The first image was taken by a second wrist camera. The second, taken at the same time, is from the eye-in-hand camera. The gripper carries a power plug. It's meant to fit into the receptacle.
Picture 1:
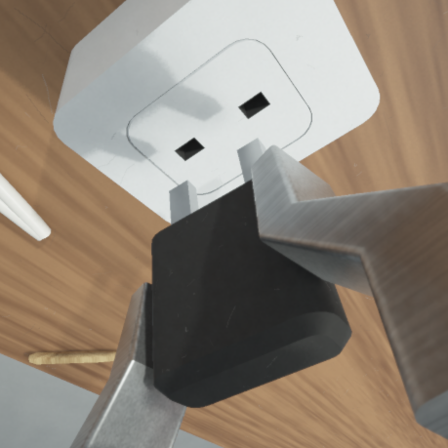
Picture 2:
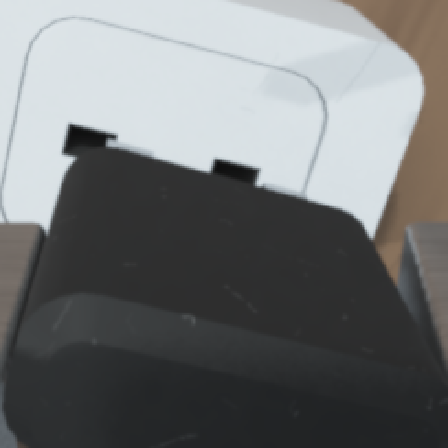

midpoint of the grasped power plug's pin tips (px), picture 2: (204, 178)
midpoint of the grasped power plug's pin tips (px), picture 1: (215, 168)
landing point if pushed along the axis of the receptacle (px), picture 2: (201, 153)
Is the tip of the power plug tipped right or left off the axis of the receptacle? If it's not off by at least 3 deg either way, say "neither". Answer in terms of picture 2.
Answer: neither
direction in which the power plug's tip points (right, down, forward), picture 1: [-0.12, -0.71, 0.69]
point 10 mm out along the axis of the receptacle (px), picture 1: (225, 150)
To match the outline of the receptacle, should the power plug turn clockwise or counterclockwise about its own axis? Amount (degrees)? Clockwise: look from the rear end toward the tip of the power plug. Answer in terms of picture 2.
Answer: 2.2 deg counterclockwise
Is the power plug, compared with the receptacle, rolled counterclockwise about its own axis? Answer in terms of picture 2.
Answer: no
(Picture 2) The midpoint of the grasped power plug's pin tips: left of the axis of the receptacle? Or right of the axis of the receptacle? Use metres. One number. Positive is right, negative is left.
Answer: 0.0059
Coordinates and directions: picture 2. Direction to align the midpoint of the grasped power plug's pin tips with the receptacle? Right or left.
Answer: left
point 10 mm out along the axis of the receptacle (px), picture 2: (162, 186)
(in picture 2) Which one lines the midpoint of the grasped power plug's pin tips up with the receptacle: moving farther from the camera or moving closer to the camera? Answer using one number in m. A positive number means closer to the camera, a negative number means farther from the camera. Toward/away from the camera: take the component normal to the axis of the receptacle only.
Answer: -0.0009
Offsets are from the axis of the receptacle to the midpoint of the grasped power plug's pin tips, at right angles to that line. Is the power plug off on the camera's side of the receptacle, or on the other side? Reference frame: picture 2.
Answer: the camera's side
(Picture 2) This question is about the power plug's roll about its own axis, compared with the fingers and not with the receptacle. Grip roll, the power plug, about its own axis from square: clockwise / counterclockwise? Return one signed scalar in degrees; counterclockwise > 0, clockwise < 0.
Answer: -17.7
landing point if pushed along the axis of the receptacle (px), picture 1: (211, 144)
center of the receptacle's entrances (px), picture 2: (162, 161)
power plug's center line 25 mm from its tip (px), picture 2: (215, 259)
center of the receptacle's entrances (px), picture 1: (220, 128)
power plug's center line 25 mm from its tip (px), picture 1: (228, 239)
